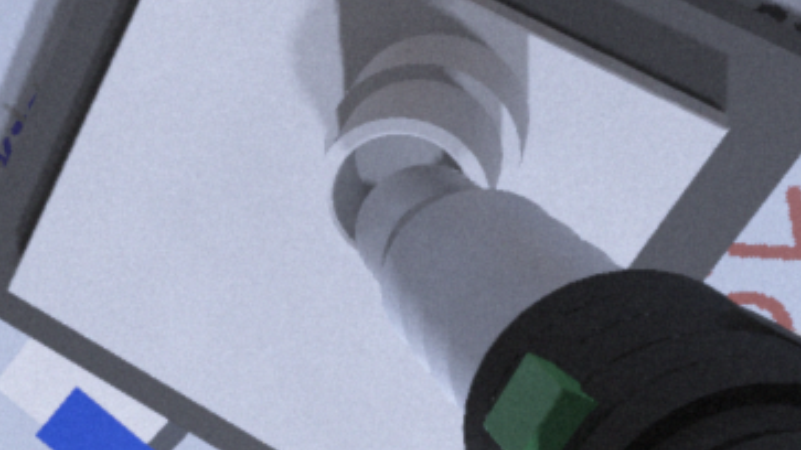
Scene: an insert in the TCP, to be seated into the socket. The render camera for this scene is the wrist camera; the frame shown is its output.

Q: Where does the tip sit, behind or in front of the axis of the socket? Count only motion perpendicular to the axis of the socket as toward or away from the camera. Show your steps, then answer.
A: Tip at (420, 226), socket at (399, 199)
Gap along the axis ≈ 17.7 mm
Pushed straight in, it lands at (441, 171)
Its miss has a component of 41.2 px toward the viewer
Scale that way ≈ 8.42 px/mm
Offset = 41.2 / 8.42 = 4.9 mm
Final answer: in front

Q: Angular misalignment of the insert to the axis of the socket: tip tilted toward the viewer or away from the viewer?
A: away

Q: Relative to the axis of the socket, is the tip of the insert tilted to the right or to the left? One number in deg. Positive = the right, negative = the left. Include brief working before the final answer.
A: Tip at (420, 226)
30 mm back along its center line: (537, 338)
If it were straight, that would be at (370, 353)
The difference has a component of 148.3 px to the right
At about 13.21 px/mm, that's 148.3 / 13.21 = 11.2 mm
Its back end leans asin(11.2 / 30) = 22° that way, so its tip points to the left
Final answer: -22
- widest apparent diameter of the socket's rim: 139 px
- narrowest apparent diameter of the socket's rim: 125 px
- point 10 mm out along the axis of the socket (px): (385, 230)
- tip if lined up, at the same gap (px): (373, 256)
